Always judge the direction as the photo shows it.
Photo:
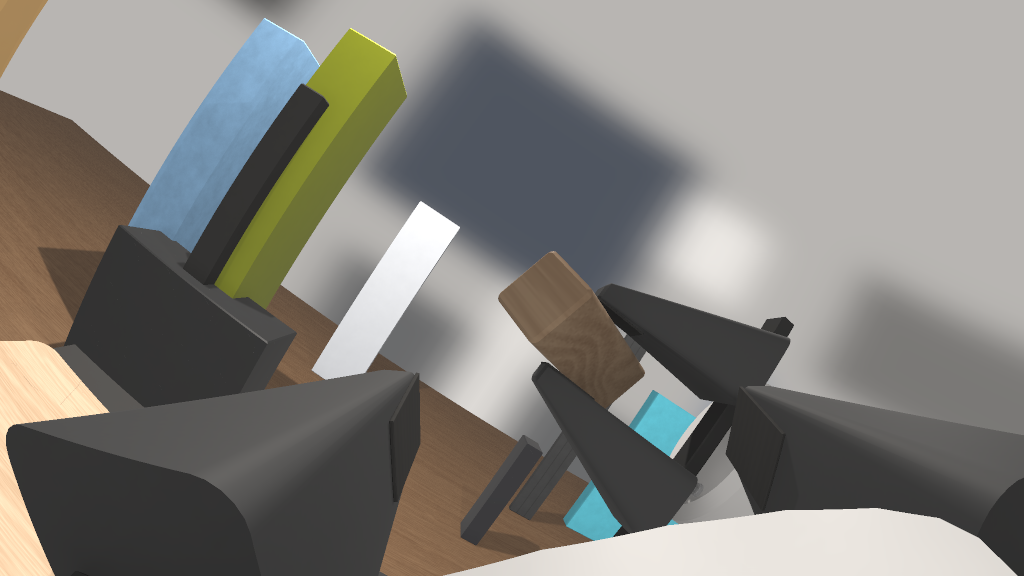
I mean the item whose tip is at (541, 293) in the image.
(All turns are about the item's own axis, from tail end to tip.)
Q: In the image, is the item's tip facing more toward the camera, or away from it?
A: toward
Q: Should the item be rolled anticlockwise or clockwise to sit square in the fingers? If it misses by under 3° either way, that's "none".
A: anticlockwise
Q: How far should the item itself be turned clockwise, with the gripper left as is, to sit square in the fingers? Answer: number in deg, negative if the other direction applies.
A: -14.9
